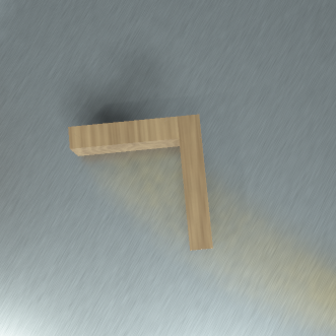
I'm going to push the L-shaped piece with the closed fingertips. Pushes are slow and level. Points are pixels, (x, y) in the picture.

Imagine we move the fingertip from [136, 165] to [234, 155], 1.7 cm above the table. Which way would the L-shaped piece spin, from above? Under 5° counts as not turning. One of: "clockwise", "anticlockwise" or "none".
none
